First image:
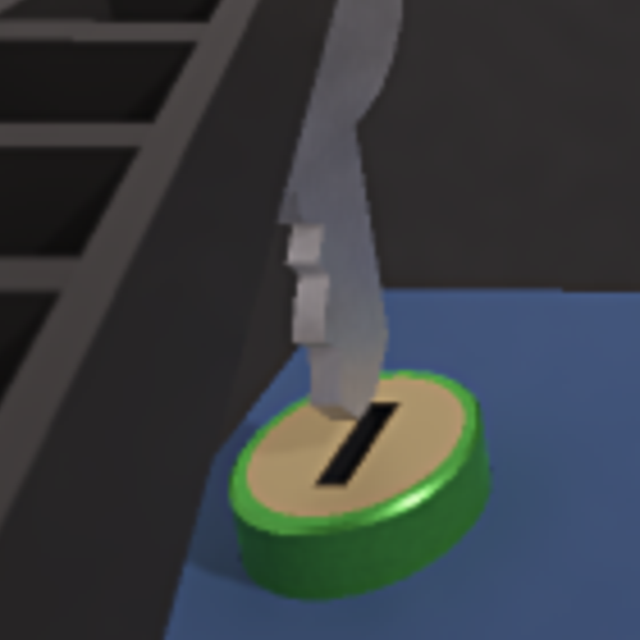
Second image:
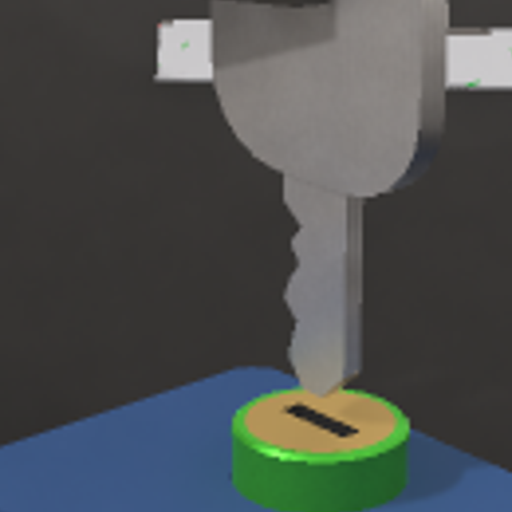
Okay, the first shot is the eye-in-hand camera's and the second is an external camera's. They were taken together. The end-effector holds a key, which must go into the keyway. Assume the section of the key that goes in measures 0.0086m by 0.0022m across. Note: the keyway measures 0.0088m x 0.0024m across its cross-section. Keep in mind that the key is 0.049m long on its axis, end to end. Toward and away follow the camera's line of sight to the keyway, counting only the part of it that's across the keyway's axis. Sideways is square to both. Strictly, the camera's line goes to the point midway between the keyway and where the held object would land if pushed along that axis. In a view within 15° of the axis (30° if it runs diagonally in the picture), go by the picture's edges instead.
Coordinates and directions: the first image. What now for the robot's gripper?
It's lined up and straight, so guide it straight in.
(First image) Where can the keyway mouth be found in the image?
(358, 443)
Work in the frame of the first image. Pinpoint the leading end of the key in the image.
(353, 407)
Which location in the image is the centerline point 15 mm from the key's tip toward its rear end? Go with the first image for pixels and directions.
(323, 230)
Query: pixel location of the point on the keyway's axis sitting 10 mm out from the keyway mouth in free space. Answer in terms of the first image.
(338, 329)
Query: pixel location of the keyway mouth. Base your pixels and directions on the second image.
(320, 420)
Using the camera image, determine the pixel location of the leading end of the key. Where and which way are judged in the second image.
(320, 390)
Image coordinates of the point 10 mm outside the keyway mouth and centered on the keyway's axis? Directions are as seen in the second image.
(322, 325)
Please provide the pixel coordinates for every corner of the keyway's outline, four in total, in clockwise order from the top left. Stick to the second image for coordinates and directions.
(280, 410), (299, 403), (361, 431), (343, 438)
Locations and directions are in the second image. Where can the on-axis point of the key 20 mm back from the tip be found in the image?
(322, 193)
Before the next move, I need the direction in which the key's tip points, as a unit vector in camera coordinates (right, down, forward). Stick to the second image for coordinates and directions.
[-0.08, 0.91, 0.41]
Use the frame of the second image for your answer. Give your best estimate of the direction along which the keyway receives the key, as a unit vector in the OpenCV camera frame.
[-0.08, 0.91, 0.41]
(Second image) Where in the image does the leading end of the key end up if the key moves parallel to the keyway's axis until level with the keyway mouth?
(319, 420)
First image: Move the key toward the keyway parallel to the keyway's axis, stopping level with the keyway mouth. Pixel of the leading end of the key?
(359, 444)
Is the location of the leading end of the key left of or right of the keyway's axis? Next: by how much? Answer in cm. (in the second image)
0.0 cm
